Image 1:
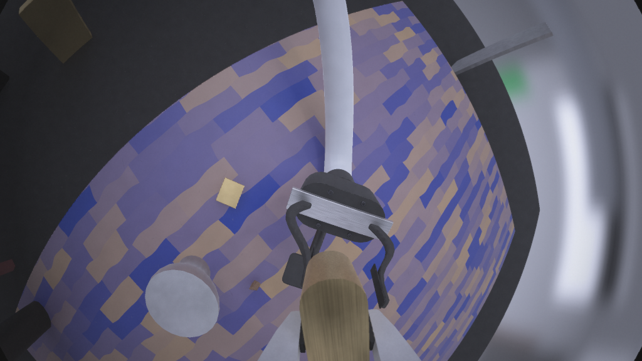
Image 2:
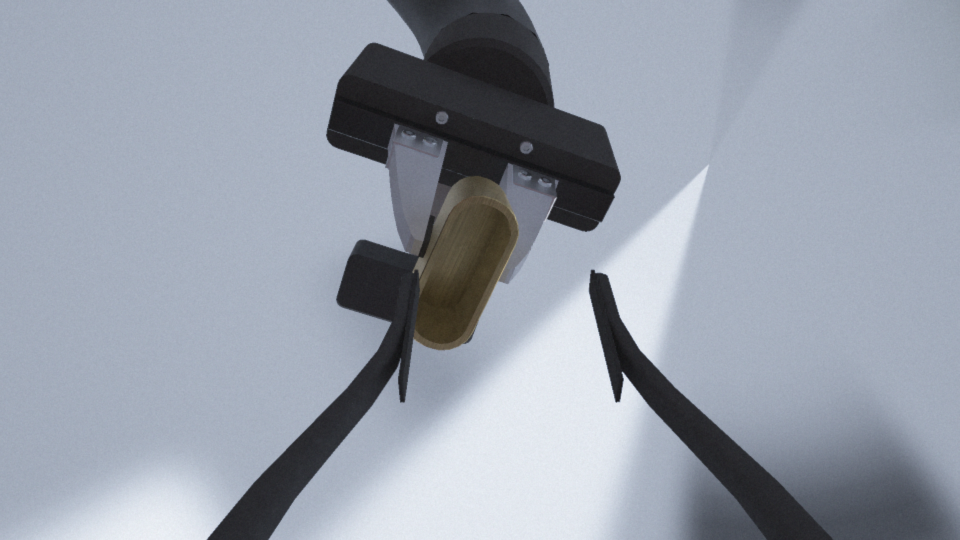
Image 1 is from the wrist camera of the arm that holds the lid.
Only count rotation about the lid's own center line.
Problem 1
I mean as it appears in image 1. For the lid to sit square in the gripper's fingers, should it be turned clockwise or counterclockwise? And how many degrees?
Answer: clockwise, 6°
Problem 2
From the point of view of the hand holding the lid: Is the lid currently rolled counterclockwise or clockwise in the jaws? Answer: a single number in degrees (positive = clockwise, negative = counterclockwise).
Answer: -6
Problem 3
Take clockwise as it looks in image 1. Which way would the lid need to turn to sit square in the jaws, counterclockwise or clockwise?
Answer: clockwise
